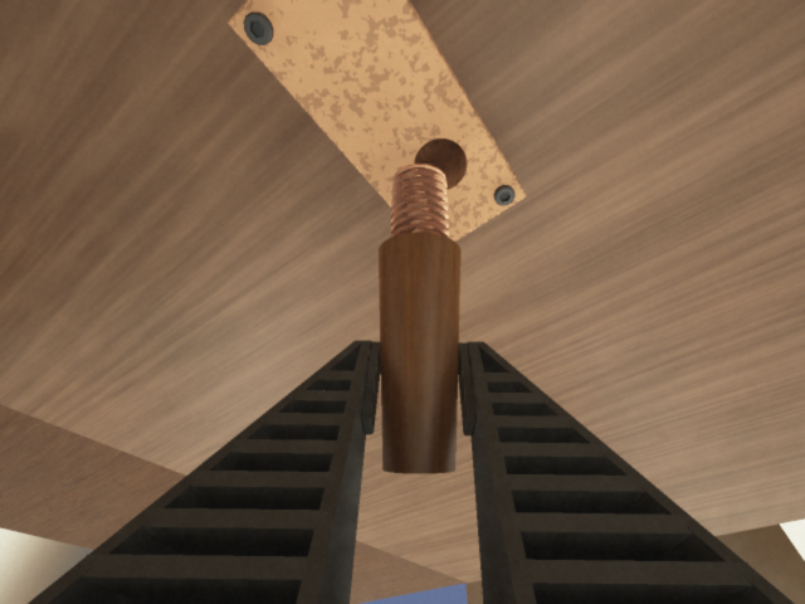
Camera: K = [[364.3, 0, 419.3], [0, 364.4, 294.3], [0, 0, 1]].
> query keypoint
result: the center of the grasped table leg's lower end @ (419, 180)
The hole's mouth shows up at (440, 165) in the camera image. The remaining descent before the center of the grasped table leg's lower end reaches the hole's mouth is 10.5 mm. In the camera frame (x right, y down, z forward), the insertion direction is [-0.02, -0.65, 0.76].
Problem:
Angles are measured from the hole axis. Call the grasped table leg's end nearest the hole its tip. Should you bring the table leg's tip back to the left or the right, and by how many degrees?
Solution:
The left, 4.0°
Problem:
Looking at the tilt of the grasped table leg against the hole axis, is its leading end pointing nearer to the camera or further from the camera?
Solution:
nearer
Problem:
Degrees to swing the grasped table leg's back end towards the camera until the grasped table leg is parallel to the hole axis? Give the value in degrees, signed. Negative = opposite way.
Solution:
28.9
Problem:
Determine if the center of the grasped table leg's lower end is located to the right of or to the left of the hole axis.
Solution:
left
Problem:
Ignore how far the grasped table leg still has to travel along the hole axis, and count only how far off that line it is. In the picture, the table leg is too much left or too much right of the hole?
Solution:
Too much left
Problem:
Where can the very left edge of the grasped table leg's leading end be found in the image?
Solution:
(394, 182)
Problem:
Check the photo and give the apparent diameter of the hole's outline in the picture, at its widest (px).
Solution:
54 px
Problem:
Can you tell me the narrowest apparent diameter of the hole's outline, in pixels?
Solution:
52 px
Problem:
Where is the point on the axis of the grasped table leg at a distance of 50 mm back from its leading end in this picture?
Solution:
(419, 354)
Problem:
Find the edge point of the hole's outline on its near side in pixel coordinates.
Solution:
(438, 138)
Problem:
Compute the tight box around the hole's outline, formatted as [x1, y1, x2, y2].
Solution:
[413, 138, 467, 191]
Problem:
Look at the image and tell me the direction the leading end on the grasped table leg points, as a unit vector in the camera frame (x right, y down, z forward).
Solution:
[0.00, -0.94, 0.35]
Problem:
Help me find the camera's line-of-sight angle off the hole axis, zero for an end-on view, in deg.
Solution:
21.1°
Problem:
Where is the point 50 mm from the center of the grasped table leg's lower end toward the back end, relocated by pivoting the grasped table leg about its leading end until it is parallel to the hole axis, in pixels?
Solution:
(424, 292)
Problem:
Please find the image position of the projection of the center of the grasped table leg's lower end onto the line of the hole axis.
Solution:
(442, 179)
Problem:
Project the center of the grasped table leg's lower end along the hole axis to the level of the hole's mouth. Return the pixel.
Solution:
(419, 167)
